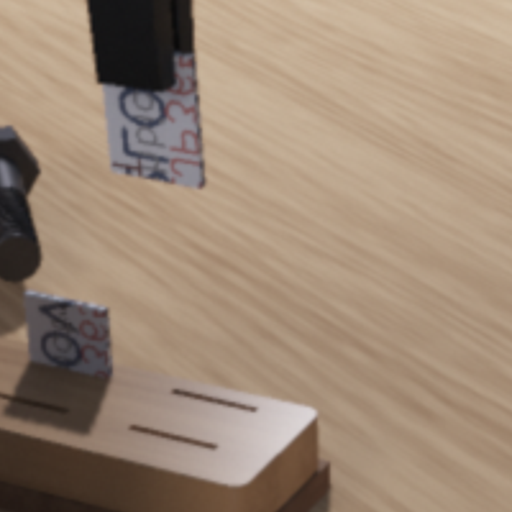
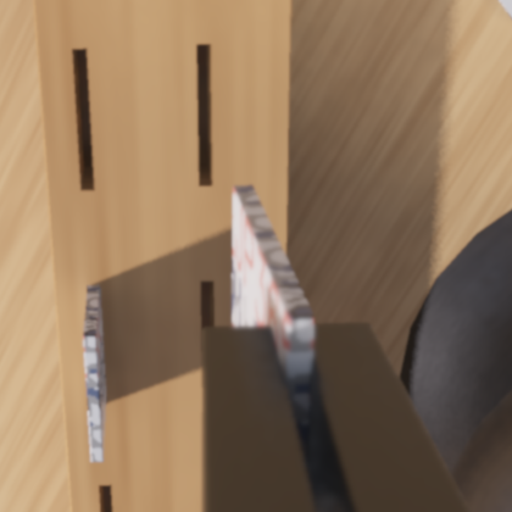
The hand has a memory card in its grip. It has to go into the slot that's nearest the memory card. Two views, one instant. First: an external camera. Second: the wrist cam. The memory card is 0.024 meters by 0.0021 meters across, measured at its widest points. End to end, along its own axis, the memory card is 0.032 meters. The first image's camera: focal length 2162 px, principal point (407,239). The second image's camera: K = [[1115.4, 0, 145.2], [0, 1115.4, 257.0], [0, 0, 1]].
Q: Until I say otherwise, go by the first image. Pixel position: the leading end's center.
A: (158,179)

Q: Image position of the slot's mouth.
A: (172,437)

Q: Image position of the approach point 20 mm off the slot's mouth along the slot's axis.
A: (168,363)

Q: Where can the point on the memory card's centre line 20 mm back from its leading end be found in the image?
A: (151,98)

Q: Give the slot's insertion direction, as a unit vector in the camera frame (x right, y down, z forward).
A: [0.00, 0.91, 0.42]

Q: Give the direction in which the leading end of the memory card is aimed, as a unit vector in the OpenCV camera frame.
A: [0.03, 0.89, 0.46]

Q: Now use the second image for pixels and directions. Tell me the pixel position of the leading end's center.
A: (241,287)

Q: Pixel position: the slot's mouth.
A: (204,117)

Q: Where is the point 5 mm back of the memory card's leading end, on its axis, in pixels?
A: (248,307)

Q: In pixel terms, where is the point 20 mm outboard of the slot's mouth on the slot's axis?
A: (212,154)

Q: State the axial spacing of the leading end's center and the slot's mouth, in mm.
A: 67.4 mm

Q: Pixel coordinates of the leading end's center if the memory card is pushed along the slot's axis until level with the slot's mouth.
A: (204,117)

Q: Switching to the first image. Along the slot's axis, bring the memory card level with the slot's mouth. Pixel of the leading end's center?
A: (172,436)

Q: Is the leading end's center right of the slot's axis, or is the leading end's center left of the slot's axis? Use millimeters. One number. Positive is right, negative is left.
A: -0.1

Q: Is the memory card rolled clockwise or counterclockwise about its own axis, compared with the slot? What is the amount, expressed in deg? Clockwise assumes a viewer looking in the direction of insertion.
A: clockwise, 1°

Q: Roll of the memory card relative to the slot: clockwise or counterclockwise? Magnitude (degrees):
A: clockwise, 1°

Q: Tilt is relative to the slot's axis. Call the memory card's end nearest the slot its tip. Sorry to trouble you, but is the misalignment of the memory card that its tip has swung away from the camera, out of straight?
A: Yes
